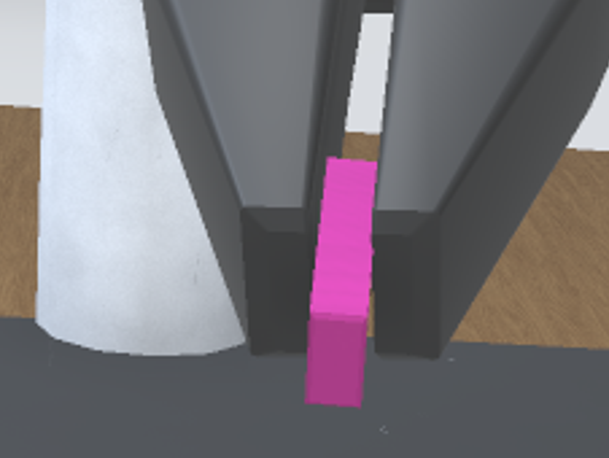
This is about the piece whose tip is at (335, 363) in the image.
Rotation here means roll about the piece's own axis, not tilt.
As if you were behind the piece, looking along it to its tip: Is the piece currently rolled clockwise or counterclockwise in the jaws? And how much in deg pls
4.8° counterclockwise
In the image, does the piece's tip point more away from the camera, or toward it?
Toward
